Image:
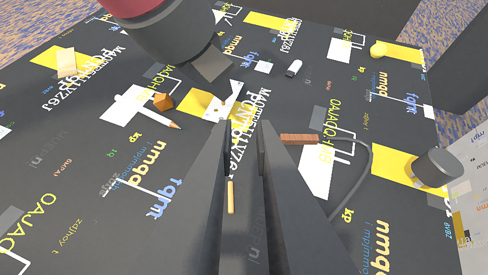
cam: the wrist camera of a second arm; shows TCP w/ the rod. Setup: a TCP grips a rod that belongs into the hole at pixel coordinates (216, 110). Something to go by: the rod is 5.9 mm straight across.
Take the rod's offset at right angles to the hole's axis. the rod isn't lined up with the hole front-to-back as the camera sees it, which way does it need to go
forward, toward the camera
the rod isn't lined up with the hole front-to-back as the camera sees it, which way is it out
back, away from the camera
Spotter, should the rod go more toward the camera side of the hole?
Yes
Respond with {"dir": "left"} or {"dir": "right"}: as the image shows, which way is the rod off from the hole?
{"dir": "right"}
